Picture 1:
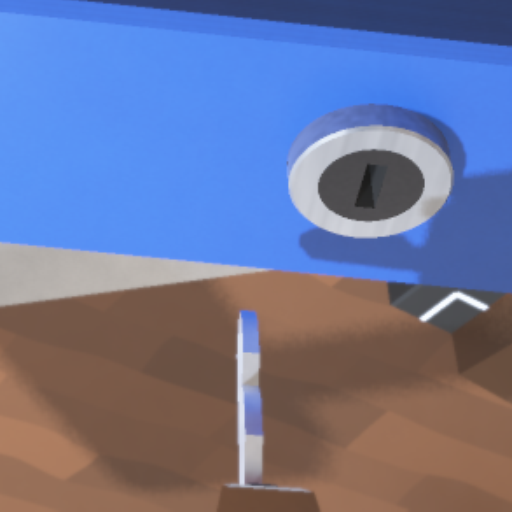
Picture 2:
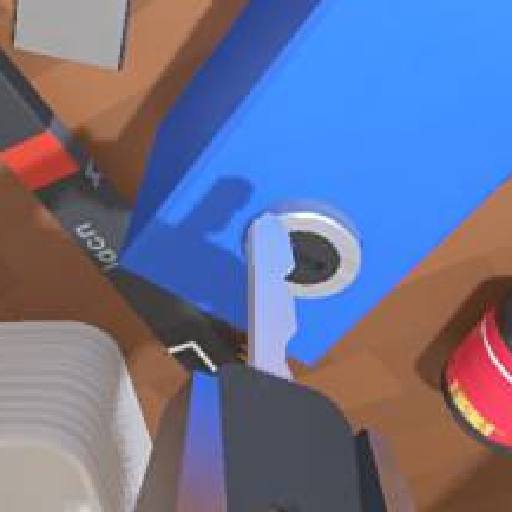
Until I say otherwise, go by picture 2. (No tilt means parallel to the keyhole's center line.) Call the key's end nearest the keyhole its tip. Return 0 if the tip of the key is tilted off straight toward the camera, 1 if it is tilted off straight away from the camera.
0

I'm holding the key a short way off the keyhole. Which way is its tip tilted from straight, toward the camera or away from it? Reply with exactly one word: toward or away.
toward

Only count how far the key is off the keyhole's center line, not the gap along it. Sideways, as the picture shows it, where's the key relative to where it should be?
Too far left

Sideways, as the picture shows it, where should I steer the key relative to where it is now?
Further right

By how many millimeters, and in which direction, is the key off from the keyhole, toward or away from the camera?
18.6 mm toward the camera

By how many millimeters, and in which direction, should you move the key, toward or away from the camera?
18.6 mm away from the camera

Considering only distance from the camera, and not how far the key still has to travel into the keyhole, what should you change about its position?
Move it farther from the camera

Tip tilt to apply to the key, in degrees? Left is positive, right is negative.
-6.3°

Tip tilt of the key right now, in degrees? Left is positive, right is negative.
+6.3°
